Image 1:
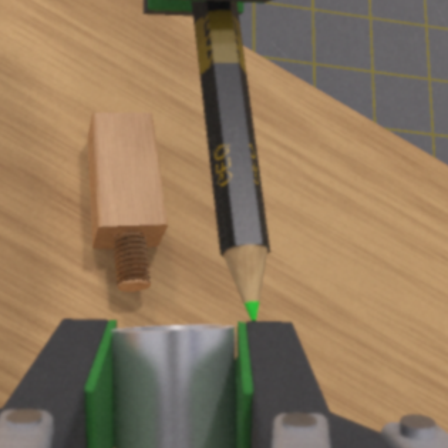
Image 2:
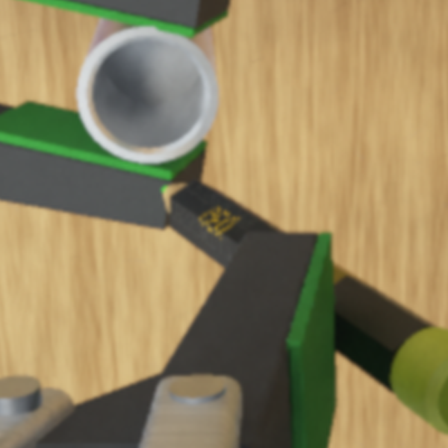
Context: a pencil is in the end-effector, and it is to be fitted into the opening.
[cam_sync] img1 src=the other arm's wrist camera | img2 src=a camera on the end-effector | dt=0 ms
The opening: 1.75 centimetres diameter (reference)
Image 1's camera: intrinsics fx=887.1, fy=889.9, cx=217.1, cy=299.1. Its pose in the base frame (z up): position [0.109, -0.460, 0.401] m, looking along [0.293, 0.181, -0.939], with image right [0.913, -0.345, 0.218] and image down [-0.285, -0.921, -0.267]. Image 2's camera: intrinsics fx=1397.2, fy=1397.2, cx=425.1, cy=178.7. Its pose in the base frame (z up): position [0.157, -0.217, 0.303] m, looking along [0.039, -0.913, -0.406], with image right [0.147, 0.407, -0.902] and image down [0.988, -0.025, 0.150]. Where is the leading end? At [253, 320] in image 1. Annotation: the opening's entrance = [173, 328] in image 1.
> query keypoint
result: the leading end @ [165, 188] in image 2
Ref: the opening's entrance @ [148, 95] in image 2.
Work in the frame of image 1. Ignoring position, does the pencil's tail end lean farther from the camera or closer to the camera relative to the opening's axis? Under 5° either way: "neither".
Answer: Farther
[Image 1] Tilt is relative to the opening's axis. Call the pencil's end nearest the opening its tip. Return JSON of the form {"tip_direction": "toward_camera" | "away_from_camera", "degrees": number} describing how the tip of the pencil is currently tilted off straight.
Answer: {"tip_direction": "toward_camera", "degrees": 20}
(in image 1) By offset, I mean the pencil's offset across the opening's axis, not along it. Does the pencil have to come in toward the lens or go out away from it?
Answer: in
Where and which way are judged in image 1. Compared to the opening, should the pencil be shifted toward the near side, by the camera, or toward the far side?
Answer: Toward the near side, 5 mm.
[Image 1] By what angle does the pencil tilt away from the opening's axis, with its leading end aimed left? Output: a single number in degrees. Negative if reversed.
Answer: -4
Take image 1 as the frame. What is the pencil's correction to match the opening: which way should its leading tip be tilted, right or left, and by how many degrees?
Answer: Left, 4 degrees
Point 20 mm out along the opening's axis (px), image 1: [169, 213]
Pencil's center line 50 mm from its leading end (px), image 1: [224, 81]
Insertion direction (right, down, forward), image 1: [0.03, 1.00, 0.02]
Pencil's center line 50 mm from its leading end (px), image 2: [298, 279]
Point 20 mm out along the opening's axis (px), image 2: [145, 125]
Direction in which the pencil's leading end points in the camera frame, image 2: [-0.50, -0.23, 0.84]
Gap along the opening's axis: 1 mm
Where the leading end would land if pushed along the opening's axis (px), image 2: [165, 187]
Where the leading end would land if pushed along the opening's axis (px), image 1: [253, 324]
